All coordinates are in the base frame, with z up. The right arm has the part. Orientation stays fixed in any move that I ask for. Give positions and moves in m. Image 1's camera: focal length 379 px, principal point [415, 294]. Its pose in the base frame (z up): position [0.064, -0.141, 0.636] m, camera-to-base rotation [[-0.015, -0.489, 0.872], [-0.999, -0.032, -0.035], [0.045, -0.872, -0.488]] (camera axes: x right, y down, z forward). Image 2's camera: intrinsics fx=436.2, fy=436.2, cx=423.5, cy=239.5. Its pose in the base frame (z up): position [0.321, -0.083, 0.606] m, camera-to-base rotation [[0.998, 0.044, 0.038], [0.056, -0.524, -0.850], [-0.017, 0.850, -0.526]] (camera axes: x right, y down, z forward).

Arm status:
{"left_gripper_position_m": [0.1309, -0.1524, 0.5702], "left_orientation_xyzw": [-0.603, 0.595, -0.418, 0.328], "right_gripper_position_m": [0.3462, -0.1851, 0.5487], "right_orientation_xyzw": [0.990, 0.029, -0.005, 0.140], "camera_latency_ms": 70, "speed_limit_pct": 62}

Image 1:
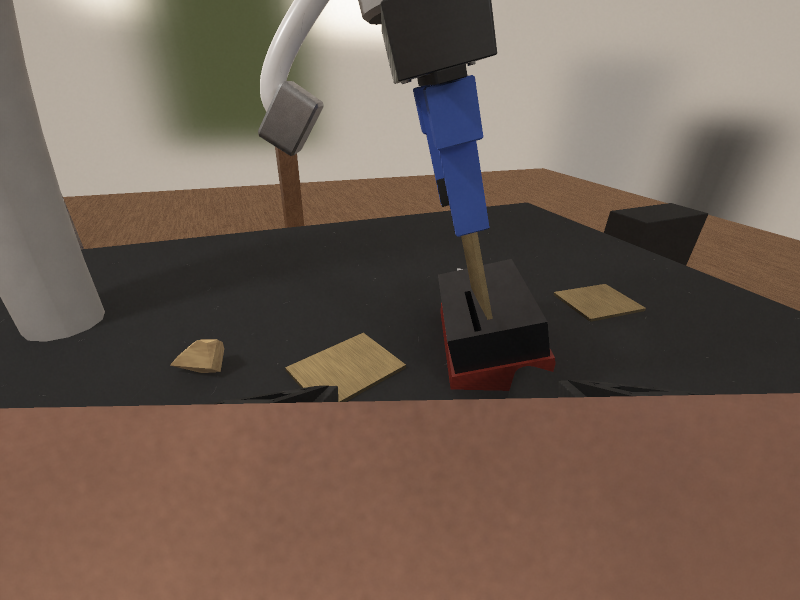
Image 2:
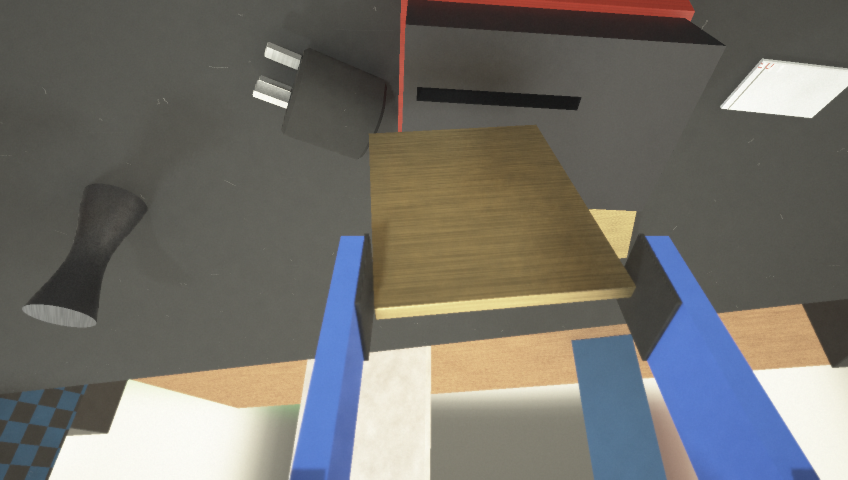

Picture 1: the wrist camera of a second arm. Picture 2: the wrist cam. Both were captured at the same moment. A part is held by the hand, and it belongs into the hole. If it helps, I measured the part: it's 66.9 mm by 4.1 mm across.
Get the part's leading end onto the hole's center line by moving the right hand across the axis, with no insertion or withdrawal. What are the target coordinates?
[0.3654, -0.1780, 0.5467]
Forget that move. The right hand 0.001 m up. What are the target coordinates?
[0.3462, -0.1851, 0.5497]
